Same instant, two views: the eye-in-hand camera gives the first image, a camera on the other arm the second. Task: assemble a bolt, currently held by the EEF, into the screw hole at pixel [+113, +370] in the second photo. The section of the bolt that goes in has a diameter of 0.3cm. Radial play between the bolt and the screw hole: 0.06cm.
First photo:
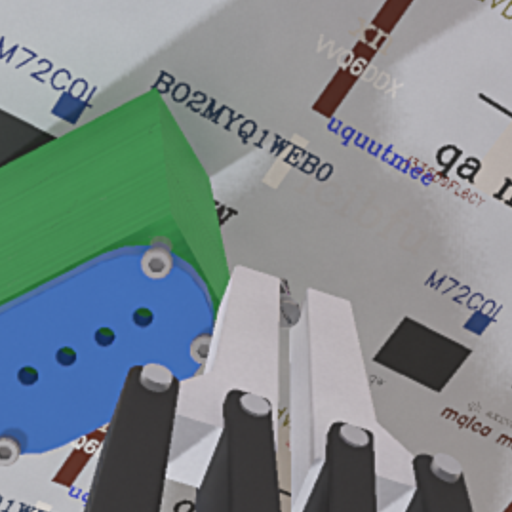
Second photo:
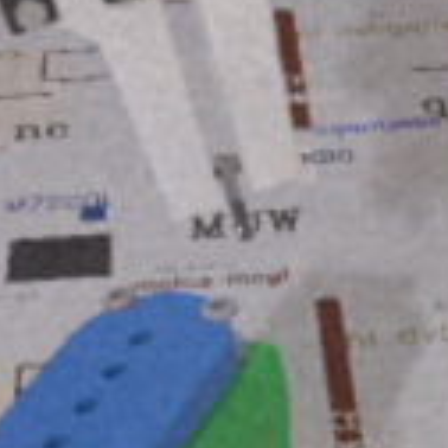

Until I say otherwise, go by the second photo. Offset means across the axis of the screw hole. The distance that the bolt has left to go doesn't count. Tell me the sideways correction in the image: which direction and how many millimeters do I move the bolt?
Left, 30.1 mm

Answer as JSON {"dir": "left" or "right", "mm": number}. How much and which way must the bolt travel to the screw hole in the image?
{"dir": "left", "mm": 30.1}

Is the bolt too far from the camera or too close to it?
Too far from the camera, by 24.6 mm.

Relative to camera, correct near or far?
Near
